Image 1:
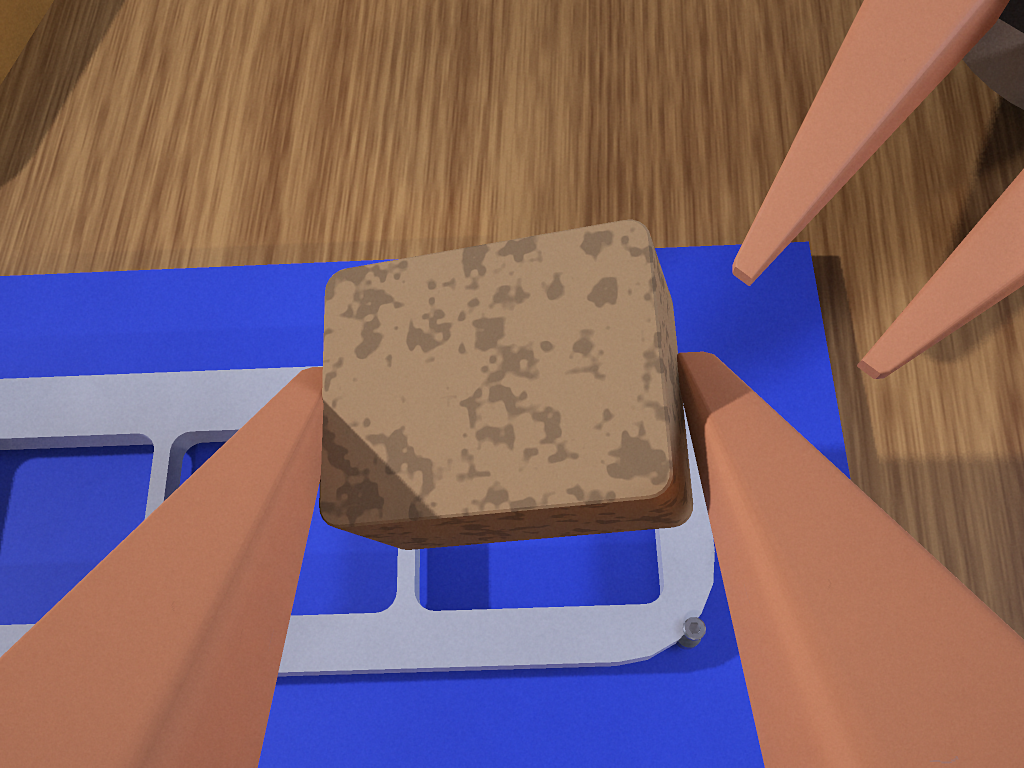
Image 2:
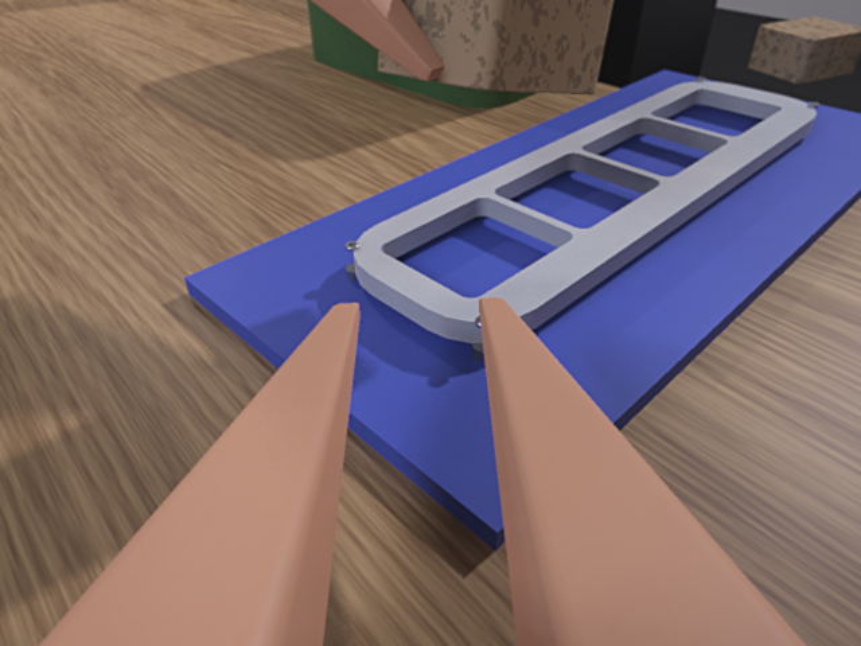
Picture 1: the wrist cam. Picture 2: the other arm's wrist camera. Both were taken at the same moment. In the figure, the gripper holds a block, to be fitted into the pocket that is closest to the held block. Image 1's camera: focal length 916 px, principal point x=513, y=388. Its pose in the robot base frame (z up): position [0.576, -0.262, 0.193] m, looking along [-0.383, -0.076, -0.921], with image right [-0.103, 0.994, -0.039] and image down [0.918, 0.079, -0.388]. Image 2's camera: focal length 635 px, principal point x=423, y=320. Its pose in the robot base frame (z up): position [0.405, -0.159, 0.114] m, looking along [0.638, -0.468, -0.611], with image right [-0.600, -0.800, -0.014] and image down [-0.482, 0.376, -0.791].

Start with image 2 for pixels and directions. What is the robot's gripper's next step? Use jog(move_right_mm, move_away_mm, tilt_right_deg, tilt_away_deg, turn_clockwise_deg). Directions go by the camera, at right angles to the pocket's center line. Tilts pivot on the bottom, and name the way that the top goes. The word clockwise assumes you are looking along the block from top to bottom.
jog(-0.9, 0.8, -6, -14, 0)
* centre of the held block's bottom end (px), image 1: x=530, y=418
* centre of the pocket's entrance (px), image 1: x=536, y=509
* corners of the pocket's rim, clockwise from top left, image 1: x=417, y=422, x=649, y=414, x=665, y=603, x=414, y=611
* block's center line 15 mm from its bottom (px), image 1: x=501, y=390
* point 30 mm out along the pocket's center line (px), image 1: x=533, y=461
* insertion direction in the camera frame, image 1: [0.04, 0.39, 0.92]
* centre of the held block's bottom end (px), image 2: x=488, y=83
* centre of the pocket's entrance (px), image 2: x=477, y=241
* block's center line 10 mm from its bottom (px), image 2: x=494, y=40
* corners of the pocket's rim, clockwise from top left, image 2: x=375, y=248, x=482, y=195, x=578, y=235, x=471, y=301
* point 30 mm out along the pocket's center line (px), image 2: x=482, y=145
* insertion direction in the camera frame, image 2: [0.01, 0.79, 0.61]
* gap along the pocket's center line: 46.7 mm
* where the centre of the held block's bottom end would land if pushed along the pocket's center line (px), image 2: x=480, y=243
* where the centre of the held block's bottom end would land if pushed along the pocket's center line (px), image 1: x=535, y=503
